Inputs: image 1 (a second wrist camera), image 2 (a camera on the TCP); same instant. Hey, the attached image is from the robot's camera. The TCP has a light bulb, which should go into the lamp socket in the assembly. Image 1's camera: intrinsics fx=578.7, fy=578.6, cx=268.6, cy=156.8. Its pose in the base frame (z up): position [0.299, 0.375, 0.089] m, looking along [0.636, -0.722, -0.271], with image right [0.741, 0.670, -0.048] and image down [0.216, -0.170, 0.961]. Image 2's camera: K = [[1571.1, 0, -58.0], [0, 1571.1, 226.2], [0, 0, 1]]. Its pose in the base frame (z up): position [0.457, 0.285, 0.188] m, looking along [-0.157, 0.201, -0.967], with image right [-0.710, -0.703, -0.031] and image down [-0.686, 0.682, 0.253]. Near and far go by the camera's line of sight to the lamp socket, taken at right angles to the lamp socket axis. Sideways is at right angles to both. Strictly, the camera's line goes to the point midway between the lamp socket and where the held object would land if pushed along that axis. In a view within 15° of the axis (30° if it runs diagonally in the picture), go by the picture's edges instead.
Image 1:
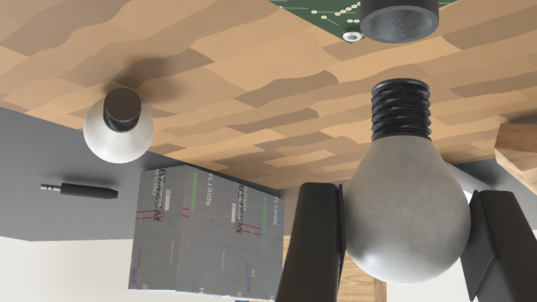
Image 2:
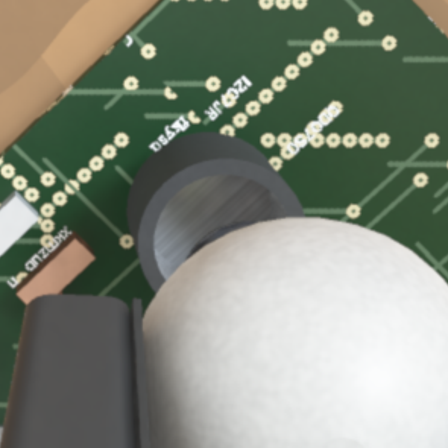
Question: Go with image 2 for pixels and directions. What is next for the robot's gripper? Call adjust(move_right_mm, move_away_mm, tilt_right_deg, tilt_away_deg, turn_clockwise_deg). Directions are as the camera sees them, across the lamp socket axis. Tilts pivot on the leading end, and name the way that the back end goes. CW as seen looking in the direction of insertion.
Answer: adjust(0.0, 0.1, 0, 0, 0)
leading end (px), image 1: (400, 88)
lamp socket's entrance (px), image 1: (399, 25)
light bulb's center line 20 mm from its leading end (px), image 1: (401, 169)
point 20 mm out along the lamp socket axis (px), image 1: (400, 101)
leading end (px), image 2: (245, 283)
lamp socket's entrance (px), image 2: (222, 241)
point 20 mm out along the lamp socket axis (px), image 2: (251, 294)
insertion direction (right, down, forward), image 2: [0.03, -0.25, 0.97]
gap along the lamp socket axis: 16.6 mm
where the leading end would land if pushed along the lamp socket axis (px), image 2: (222, 240)
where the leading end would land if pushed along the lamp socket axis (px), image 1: (399, 25)
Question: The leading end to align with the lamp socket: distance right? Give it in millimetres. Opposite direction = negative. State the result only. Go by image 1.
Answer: -0.1
